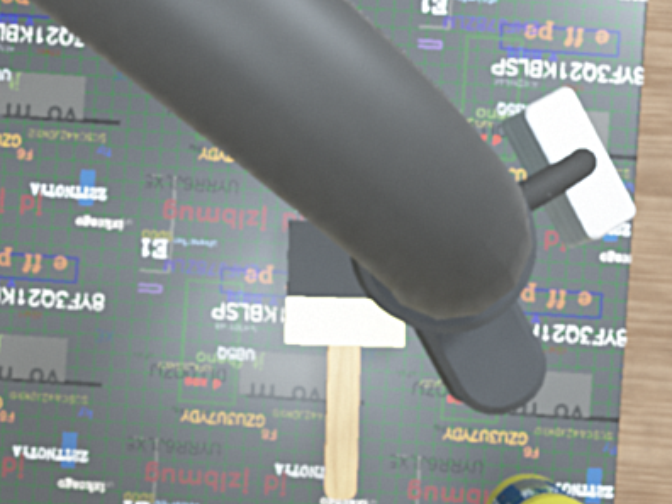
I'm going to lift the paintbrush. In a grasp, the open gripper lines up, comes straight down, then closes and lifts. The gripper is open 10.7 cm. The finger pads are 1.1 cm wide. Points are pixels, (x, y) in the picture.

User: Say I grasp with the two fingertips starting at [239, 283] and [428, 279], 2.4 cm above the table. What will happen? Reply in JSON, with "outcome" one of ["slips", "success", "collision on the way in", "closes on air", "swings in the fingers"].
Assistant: {"outcome": "closes on air"}
